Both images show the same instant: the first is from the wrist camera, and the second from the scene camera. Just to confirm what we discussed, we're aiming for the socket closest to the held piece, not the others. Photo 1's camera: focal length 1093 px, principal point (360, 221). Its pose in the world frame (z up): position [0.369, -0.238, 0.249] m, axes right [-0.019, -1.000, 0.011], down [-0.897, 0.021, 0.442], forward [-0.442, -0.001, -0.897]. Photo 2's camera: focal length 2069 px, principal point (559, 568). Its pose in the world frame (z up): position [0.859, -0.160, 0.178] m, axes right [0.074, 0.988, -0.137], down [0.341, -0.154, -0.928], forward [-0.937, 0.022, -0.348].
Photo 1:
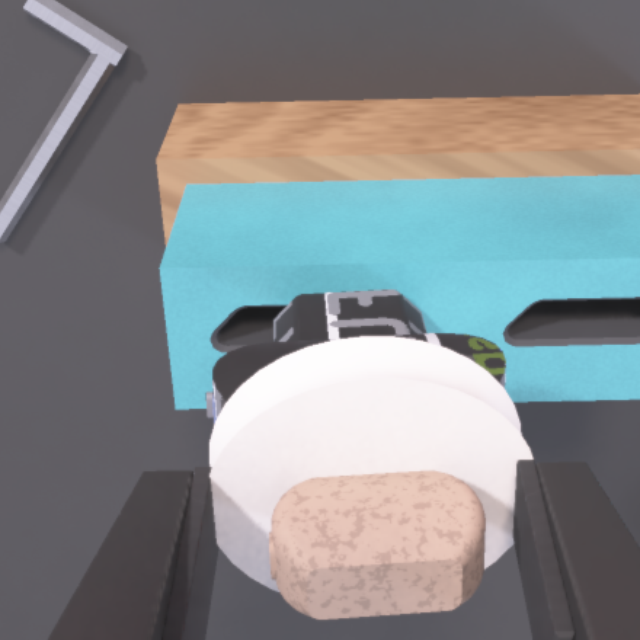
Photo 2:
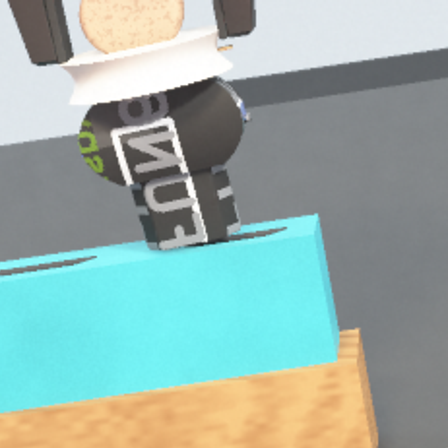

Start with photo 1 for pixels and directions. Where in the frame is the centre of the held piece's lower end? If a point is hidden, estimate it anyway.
(347, 303)

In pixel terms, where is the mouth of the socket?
(296, 328)

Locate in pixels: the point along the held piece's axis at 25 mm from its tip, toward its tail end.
(356, 376)

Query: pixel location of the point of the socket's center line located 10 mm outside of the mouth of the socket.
(294, 357)

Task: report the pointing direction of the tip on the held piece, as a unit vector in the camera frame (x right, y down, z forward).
[-0.07, -0.41, 0.91]

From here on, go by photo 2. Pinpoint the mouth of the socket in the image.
(231, 238)

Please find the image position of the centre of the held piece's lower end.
(194, 241)

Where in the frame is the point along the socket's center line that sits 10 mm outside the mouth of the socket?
(224, 204)

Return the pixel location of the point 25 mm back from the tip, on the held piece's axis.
(171, 156)

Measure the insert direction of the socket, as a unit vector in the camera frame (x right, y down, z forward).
[0.14, 0.93, 0.35]

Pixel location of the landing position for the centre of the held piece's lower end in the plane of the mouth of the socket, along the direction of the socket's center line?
(195, 247)

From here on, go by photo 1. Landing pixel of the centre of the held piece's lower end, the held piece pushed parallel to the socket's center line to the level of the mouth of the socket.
(347, 298)

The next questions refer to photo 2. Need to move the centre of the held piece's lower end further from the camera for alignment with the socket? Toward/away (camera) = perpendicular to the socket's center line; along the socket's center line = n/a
Yes

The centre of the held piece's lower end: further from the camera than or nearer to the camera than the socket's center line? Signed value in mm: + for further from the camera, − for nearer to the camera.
-5.0

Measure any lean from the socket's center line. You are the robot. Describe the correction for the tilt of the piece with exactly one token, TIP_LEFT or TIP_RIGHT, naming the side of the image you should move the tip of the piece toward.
TIP_LEFT

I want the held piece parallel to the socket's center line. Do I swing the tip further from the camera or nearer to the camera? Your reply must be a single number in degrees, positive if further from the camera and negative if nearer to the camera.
-1

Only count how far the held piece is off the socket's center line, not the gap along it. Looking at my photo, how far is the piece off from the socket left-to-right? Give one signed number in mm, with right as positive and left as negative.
-10.5 mm

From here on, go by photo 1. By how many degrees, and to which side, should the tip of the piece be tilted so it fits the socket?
4° to the right

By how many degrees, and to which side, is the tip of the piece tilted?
4° to the left
